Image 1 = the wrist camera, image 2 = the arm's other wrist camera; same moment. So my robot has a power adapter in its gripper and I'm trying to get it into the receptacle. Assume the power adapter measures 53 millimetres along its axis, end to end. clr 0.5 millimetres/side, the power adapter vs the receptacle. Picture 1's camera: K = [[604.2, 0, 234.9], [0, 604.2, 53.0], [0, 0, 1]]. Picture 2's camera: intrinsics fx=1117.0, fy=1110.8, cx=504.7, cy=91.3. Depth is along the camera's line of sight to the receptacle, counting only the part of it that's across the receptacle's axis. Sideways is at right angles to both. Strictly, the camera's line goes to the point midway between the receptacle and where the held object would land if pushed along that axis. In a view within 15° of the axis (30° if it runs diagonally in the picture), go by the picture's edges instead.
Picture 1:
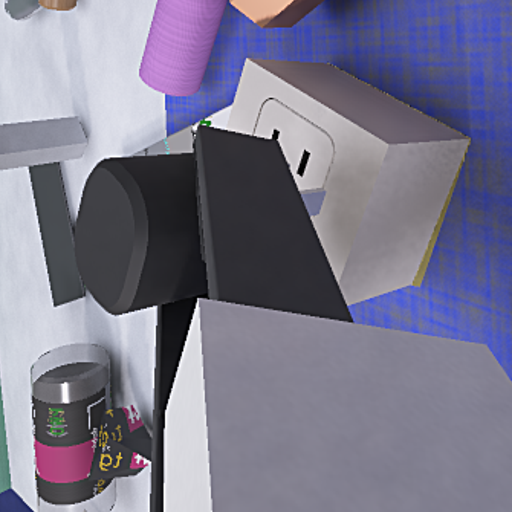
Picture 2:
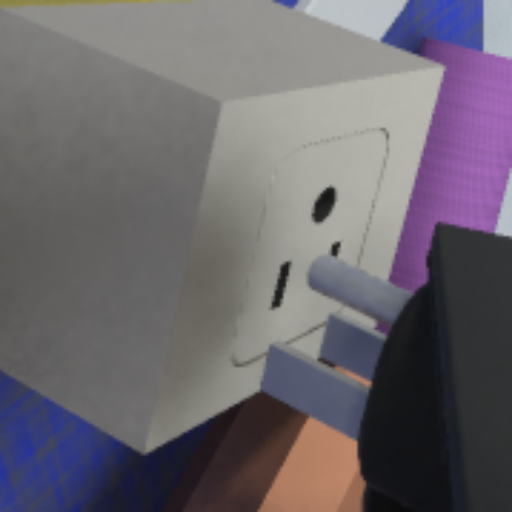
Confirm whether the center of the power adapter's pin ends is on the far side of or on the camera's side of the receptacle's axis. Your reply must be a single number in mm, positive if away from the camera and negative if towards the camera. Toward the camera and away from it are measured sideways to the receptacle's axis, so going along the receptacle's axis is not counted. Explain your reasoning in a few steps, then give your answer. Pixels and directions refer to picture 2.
Picture 2: leading end at [305, 311], receptacle at [315, 242]
Picture 1: leading end at [297, 205], receptacle at [282, 168]
Let g be the gap along the axis, d the offset away from picture 2's camera, and s the offset downward in picture 2
s ≈ 8.7 mm
In picture 2 it looks 2.8 mm out along the axis: 0.89 g + 0.45 d - 0.01 s = 2.8
In picture 1 it looks 9.2 mm across the axis (down is positive): -0.87 d - 0.5 s = 9.2
Solving: g = 11.1 mm, d = -15.6 mm
Final answer: -15.6

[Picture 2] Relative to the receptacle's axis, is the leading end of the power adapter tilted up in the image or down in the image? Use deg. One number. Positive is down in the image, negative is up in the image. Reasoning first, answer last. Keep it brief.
Leading end at [305, 311]
10 mm back along its center line: [371, 343]
If it were straight, that would be at [371, 343]
The difference has a component of 0.0 px up in the image
At about 8.37 px/mm, that's 0.0 / 8.37 = 0.0 mm
Its rear end leans asin(0.0 / 10) = 0° that way
Final answer: 0
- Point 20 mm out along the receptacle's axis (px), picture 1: [226, 174]
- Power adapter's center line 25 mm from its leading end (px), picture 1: [216, 218]
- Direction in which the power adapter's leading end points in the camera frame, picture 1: [0.77, 0.05, 0.64]
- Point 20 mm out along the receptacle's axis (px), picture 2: [432, 297]
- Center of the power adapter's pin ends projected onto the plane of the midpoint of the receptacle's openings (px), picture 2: [235, 276]
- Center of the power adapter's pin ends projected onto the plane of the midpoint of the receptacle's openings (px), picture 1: [328, 201]

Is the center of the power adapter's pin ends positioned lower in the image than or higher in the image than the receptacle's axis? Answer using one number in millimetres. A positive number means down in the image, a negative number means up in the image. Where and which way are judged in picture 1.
9.8

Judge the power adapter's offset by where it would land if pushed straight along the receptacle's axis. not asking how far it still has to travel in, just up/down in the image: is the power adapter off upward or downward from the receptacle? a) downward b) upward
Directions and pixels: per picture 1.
a

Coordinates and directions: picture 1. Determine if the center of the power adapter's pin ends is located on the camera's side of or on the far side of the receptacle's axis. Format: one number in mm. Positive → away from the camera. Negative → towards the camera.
-15.0

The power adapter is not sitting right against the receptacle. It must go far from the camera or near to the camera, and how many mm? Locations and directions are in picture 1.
Far from the camera, by 15.0 mm.
